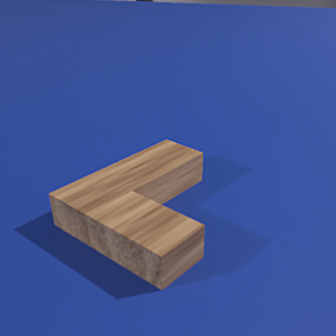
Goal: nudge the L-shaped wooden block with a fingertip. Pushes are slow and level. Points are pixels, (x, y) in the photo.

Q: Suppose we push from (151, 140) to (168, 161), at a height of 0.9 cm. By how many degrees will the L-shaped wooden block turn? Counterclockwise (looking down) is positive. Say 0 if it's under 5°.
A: -17
